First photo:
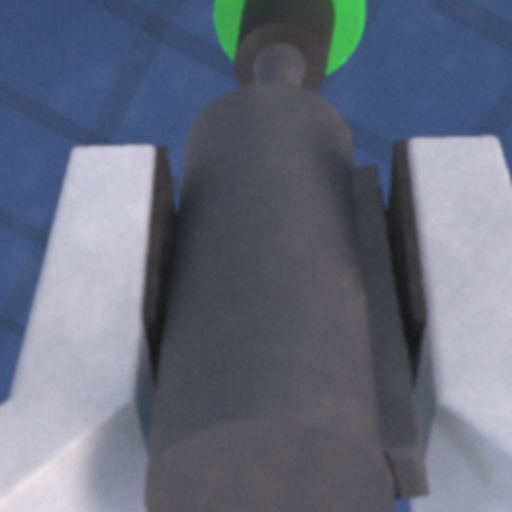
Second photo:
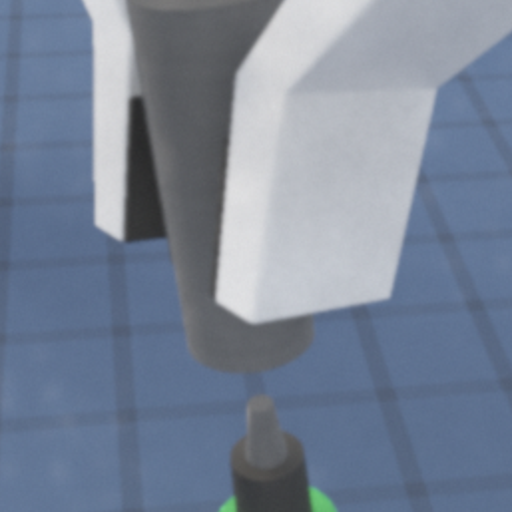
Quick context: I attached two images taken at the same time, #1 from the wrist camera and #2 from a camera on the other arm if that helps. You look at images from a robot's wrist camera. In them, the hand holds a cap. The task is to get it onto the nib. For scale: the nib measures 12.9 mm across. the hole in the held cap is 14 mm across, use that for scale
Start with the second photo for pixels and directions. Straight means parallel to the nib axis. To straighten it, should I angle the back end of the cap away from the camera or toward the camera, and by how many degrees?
Toward the camera, 5 degrees
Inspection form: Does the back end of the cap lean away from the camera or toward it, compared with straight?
The back end leans 5° away from the camera.
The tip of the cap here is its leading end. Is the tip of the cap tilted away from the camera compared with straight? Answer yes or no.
no
